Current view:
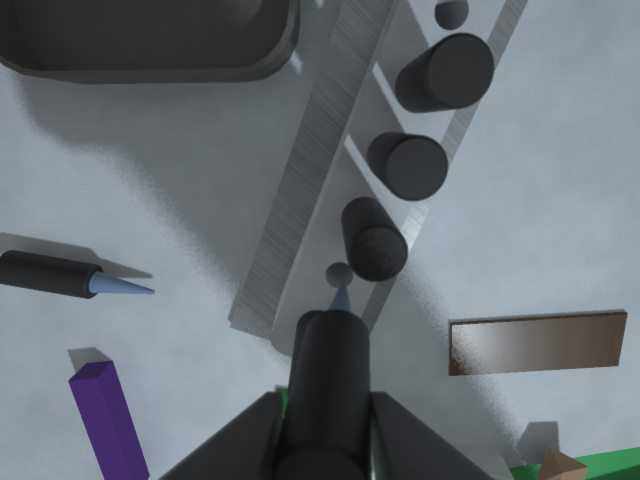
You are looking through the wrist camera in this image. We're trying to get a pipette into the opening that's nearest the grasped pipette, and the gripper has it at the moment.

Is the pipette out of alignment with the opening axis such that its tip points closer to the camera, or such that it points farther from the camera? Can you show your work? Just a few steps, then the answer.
Tip at [343, 285]
50 mm back along its center line: [331, 384]
If it were straight, that would be at [352, 372]
The difference has a component of 11.5 px farther from the camera
At about 3.69 px/mm, that's 11.5 / 3.69 = 3.1 mm
Its rear end leans asin(3.1 / 50) = 4° that way, so its tip points closer to the camera
Answer: Closer

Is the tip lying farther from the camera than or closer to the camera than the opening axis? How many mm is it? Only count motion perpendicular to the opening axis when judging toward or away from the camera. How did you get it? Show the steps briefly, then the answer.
Tip at [343, 285], opening at [339, 275]
Gap along the axis ≈ 23.8 mm
Pushed straight in, it lands at [340, 262]
Its miss has a component of 13.0 px closer to the camera
Scale that way ≈ 2.26 px/mm
Offset = 13.0 / 2.26 = 5.8 mm
Answer: 5.8 mm closer
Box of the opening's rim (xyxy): [325, 262, 353, 288]
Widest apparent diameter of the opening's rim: 28 px
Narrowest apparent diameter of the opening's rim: 26 px
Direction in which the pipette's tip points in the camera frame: [0.10, -0.36, 0.93]
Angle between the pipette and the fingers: 7°
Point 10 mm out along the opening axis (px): [340, 285]
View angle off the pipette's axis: 28°
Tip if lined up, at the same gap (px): [341, 300]
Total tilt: 7°
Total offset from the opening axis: 5.9 mm
